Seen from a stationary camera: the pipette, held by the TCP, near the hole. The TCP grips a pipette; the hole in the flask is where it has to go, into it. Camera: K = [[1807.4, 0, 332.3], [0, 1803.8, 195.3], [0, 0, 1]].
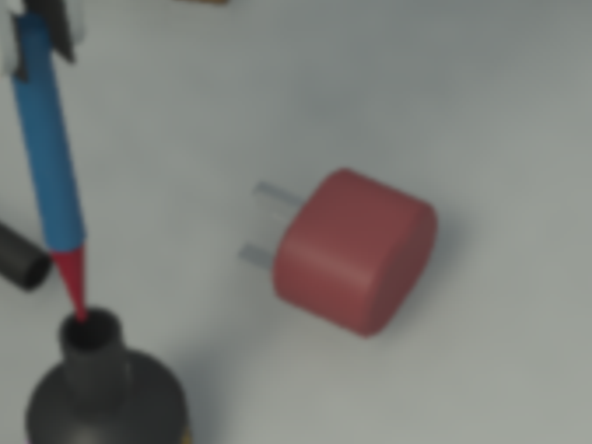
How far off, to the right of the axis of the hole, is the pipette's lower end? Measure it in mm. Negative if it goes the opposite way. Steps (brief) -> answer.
Bottom at (81, 318), hole at (89, 331)
Gap along the axis ≈ 8.2 mm
Pushed straight in, it lands at (85, 336)
Its miss has a component of 5.1 px left
Scale that way ≈ 3.94 px/mm
Offset = 5.1 / 3.94 = 1.3 mm
So: -1.3
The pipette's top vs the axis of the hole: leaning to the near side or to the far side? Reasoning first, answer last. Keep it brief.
Bottom at (81, 318)
50 mm back along its center line: (49, 155)
If it were straight, that would be at (56, 190)
The difference has a component of 40.4 px to the far side
At about 3.18 px/mm, that's 40.4 / 3.18 = 12.7 mm
Its top leans asin(12.7 / 50) = 15° that way, so its bottom points to the near side
So: far side
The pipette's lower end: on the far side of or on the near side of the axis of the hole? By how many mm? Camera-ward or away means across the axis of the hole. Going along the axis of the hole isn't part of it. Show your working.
Bottom at (81, 318), hole at (89, 331)
Gap along the axis ≈ 8.2 mm
Pushed straight in, it lands at (85, 336)
Its miss has a component of 4.5 px to the near side
Scale that way ≈ 3.12 px/mm
Offset = 4.5 / 3.12 = 1.4 mm
So: 1.4 mm to the near side
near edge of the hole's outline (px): (93, 351)
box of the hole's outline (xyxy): [65, 311, 114, 351]
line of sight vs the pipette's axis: 52 deg
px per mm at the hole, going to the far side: 3.1
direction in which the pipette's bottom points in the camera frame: [0.07, 0.81, 0.58]
